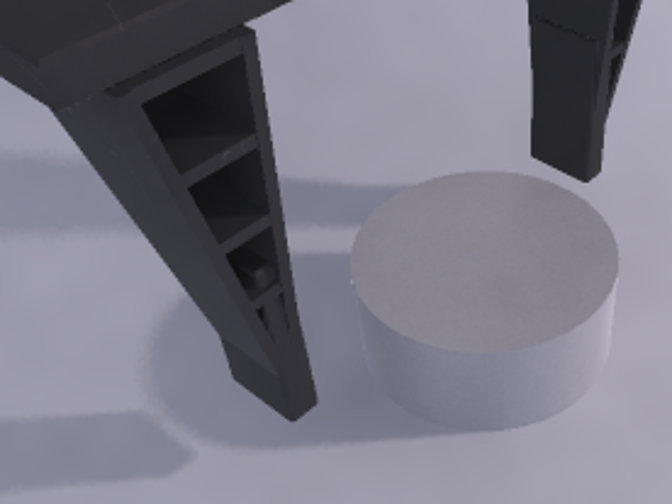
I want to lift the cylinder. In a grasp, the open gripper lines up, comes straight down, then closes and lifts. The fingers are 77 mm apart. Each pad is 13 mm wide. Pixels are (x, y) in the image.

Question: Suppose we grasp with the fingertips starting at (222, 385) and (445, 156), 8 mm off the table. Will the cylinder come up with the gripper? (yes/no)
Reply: no
